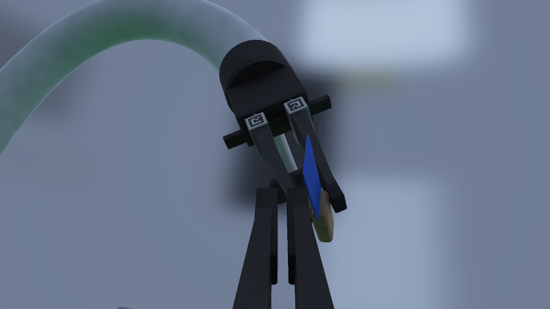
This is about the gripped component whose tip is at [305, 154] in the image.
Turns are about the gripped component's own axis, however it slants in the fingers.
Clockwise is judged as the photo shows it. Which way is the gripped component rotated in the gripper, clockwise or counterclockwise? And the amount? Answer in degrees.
28° clockwise
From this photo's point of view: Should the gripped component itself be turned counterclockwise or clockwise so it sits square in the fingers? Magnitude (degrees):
28° counterclockwise
